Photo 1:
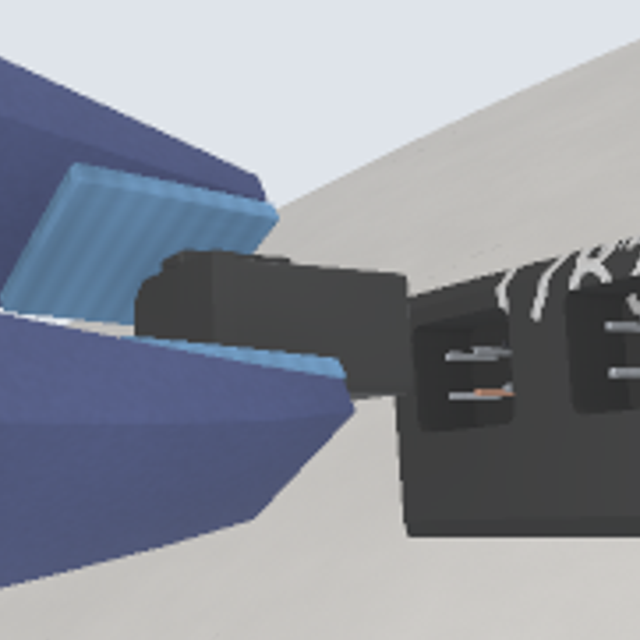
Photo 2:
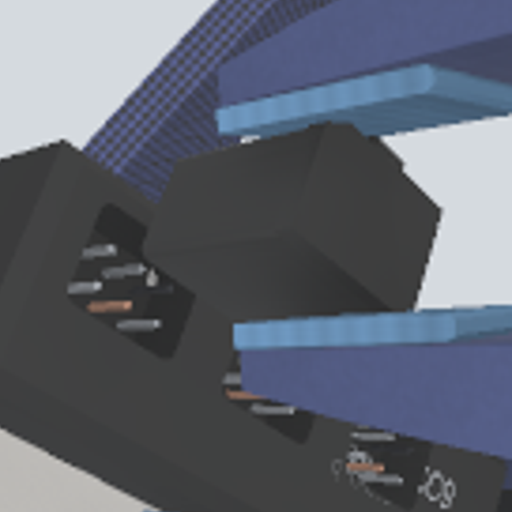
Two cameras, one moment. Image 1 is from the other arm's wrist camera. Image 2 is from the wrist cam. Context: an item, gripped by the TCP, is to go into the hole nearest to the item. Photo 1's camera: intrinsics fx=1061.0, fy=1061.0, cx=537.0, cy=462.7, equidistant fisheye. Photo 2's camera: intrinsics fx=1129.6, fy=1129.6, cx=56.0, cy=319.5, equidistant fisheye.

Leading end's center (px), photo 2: [210, 242]
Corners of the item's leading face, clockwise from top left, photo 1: [323, 296], [410, 271], [415, 392], [327, 404]
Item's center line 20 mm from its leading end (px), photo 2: [370, 218]
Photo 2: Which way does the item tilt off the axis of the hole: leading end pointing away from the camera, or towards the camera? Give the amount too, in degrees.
Towards, 0.2°
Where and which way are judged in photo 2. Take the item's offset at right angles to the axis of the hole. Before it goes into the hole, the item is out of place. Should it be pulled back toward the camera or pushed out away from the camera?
Pulled back
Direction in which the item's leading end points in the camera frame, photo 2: [-0.55, 0.05, 0.84]
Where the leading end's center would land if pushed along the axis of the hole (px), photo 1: [452, 343]
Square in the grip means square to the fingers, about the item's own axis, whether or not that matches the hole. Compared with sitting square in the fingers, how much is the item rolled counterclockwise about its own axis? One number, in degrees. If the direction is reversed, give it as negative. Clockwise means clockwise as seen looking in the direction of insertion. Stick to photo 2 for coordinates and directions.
-31.7
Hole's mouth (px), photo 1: [460, 372]
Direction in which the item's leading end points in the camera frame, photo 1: [0.71, -0.04, 0.70]
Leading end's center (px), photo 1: [366, 341]
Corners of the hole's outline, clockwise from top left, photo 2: [105, 198], [206, 268], [170, 364], [64, 298]
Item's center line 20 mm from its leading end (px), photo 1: [173, 335]
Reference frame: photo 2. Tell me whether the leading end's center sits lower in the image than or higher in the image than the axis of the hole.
Higher
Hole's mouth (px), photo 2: [138, 282]
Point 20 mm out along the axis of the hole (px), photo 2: [276, 268]
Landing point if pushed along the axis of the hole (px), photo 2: [141, 252]
